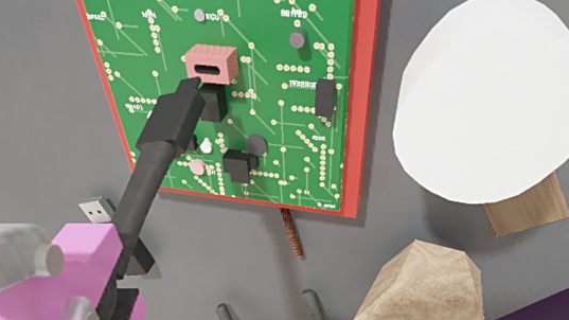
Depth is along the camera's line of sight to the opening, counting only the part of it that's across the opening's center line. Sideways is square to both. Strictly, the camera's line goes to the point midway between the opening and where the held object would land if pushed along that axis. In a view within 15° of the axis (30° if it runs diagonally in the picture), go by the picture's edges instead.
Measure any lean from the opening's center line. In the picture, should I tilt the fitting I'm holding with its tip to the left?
No
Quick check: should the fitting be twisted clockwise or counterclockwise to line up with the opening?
clockwise
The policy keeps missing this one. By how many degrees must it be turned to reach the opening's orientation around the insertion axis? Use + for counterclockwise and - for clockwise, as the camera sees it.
-17°
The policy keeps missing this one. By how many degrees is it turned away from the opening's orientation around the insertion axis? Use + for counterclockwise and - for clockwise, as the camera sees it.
17°
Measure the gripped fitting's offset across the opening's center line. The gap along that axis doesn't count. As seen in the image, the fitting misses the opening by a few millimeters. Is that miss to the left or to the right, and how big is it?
To the left, 1.0 mm
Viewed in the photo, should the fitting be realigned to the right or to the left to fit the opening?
Right
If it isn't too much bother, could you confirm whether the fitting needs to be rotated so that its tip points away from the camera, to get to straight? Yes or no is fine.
Yes
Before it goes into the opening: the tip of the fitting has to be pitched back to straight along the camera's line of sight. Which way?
Away from the lens
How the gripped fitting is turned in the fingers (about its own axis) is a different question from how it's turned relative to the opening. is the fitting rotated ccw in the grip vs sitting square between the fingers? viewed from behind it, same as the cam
yes
